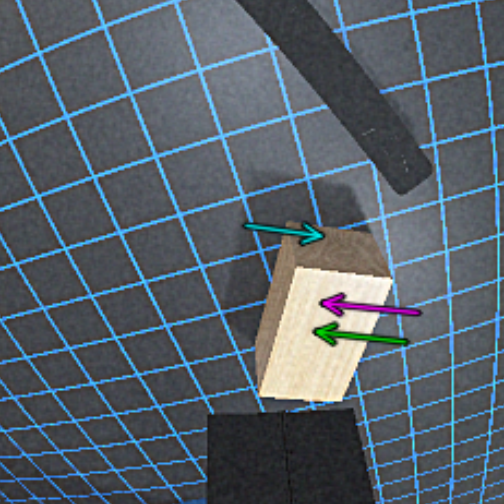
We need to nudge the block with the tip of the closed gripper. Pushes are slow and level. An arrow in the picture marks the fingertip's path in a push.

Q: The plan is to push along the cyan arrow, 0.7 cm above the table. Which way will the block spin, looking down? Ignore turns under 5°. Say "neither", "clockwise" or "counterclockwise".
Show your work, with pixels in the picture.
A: The push goes from (245, 225) to (320, 236).
In the picture, it goes mostly right.
The center of mass is at (315, 316). Projected to the push's height, it's at (312, 301).
The push's line passes above the center of mass.
Pushing right, above the center of mass, turns it clockwise.
Answer: clockwise
